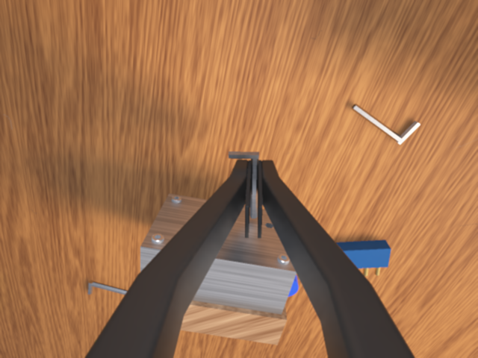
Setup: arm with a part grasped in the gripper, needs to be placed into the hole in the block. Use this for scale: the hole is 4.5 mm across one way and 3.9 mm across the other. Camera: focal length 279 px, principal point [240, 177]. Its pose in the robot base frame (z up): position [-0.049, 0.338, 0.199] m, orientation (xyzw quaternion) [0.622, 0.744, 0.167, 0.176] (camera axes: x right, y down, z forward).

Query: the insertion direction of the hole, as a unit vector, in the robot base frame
[1.00, 0.00, 0.00]
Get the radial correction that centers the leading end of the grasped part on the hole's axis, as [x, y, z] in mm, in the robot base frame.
[0.0, 8.5, 2.3]
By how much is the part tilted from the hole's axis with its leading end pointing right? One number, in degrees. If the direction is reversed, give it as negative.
+10
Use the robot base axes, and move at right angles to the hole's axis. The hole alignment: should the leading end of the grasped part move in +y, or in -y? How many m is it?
+y, 0.0085 m
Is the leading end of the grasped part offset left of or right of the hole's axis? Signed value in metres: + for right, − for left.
-0.0088
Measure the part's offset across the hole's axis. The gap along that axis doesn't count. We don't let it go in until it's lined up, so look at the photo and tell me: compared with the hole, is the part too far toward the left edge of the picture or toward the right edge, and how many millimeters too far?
Toward the left edge, 8.8 mm
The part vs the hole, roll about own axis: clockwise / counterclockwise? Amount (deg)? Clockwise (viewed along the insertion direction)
Hard to tell from this view: somewhere between 8 degrees clockwise and 47 degrees counterclockwise. A closer look or another angle would help.
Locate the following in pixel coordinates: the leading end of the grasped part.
[253, 217]
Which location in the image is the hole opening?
[269, 225]
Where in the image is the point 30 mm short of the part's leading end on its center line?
[254, 164]
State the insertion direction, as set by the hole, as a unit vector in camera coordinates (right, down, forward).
[-0.16, 0.87, 0.47]
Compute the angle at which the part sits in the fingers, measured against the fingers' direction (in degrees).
90 degrees
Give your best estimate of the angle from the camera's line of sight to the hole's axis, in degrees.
54 degrees
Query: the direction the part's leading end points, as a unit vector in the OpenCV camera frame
[0.00, 0.88, 0.47]
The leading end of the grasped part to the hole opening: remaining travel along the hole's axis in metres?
0.0020 m
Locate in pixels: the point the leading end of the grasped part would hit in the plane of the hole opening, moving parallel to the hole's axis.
[252, 220]
